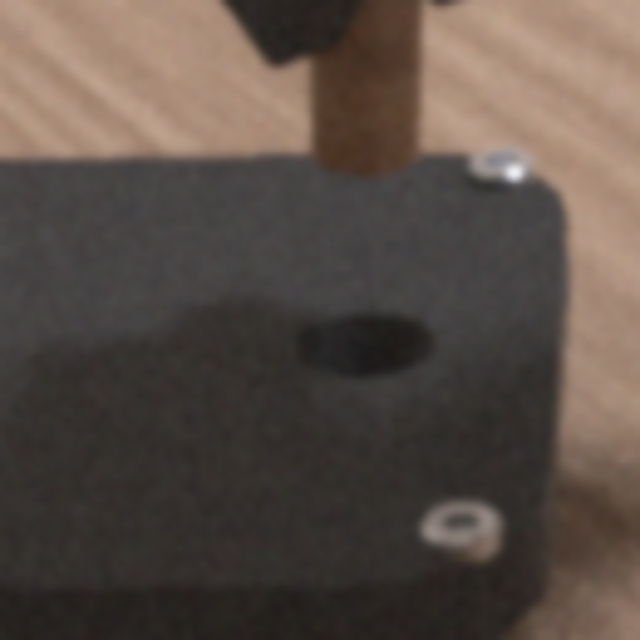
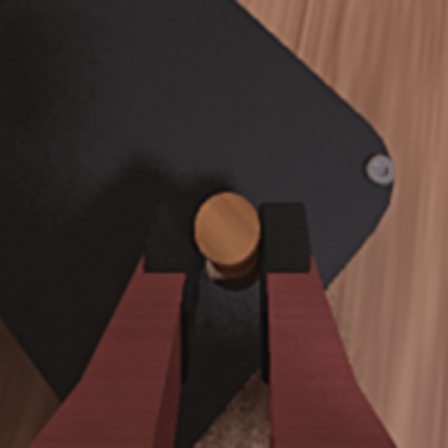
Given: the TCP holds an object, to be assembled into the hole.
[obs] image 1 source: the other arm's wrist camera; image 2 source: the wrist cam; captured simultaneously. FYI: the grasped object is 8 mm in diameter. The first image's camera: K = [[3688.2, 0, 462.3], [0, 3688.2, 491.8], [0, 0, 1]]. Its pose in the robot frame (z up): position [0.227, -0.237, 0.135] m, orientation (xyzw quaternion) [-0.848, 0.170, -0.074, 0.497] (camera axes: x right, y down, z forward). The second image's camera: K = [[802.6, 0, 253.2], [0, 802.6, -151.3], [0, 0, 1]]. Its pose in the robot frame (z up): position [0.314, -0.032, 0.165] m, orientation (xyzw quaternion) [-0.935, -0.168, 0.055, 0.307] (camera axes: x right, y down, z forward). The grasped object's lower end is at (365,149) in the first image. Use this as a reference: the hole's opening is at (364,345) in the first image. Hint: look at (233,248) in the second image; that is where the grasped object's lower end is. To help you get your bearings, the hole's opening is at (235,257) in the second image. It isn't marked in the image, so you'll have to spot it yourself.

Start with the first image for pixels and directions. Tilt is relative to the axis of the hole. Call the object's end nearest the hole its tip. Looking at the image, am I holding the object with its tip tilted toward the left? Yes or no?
Yes

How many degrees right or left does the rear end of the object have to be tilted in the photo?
3° left.

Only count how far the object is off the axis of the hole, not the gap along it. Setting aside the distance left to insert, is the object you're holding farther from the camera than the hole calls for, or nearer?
Nearer

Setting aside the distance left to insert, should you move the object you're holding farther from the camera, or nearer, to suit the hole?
Farther

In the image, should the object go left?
Yes
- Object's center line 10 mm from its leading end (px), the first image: (365,22)
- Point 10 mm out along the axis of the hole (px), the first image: (357,221)
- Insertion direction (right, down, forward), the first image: [0.04, 0.87, 0.49]
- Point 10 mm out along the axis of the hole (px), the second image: (234,245)
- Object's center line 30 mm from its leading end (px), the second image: (227,228)
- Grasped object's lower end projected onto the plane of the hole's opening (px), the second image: (235,266)
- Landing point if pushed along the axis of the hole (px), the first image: (378,351)

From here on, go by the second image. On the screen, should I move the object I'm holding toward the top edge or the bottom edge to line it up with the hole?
top

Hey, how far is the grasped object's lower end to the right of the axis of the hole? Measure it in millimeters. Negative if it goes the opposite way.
0.0
